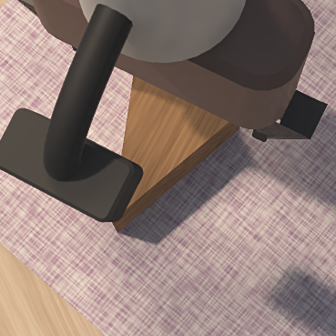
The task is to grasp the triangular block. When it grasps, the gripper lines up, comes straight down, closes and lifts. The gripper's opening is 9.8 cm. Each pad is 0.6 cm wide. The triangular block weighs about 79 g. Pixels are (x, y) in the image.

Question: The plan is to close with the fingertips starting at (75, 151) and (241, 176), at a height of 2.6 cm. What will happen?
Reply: It's held firmly, and lifts cleanly.
